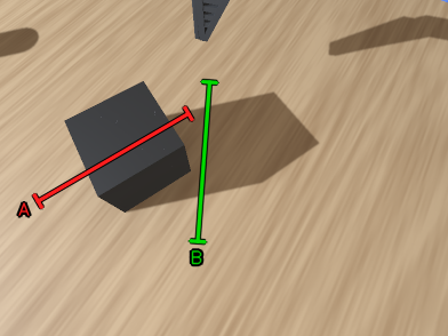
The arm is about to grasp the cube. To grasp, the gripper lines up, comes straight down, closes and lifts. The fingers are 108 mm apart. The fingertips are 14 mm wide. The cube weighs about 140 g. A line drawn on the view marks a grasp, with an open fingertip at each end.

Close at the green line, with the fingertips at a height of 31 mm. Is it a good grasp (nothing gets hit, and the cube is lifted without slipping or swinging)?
No.
